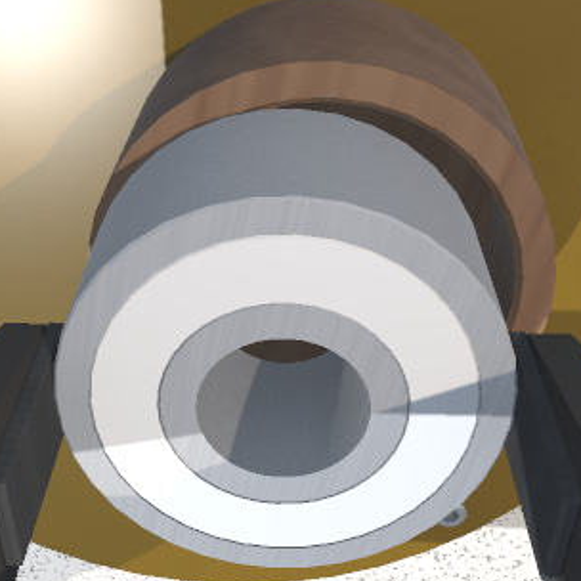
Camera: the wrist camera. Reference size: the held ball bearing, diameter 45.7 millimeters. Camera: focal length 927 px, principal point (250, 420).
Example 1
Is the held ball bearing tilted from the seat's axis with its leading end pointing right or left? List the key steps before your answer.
Leading end at (285, 302)
20 mm back along its center line: (283, 405)
If it were straight, that would be at (276, 405)
The difference has a component of 6.4 px right
At about 9.97 px/mm, that's 6.4 / 9.97 = 0.6 mm
Its back end leans asin(0.6 / 20) = 2° that way, so its leading end points left
Answer: left

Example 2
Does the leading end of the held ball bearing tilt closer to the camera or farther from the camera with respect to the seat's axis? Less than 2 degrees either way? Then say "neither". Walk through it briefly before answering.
If it were straight, the held ball bearing would be seen about 31° from end-on
It's seen about 31° from end-on
Its back end leans 31 - 31 = 0°
Answer: neither

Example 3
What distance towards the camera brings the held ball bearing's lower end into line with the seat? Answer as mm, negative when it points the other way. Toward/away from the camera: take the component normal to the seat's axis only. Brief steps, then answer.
Leading end at (285, 302), seat at (316, 297)
Gap along the axis ≈ 1.4 mm
Pushed straight in, it lands at (285, 295)
Its miss has a component of 0.5 px closer to the camera
Scale that way ≈ 7.33 px/mm
Offset = 0.5 / 7.33 = 0.1 mm
Answer: -0.1

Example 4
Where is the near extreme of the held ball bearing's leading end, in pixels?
(293, 109)

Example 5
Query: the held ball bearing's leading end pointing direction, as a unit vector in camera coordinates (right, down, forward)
[0.04, -0.62, 0.79]

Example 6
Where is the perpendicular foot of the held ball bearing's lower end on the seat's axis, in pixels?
(316, 304)

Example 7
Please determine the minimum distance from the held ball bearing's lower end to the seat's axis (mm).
3.7 mm
